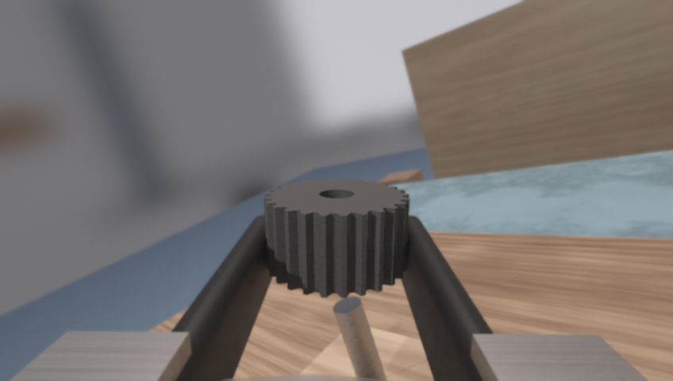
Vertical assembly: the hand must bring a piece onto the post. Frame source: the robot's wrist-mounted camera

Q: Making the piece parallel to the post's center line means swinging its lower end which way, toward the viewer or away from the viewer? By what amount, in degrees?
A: 4° toward
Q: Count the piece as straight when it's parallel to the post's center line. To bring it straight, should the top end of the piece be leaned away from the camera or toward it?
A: Lean it 4 degrees away from the camera.
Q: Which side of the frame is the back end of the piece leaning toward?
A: Right
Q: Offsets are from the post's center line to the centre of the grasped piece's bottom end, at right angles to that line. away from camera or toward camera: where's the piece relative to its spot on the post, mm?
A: toward camera, 1.6 mm
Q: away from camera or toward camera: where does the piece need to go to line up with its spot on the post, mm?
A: away from camera, 1.6 mm
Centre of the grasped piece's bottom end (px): [336, 262]
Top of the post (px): [347, 304]
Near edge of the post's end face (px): [349, 312]
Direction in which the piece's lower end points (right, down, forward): [0.00, 0.97, 0.24]
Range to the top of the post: 11.2 cm
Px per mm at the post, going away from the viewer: 1.7
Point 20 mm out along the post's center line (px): [326, 243]
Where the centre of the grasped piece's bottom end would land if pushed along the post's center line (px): [351, 306]
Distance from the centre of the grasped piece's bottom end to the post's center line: 2.0 mm
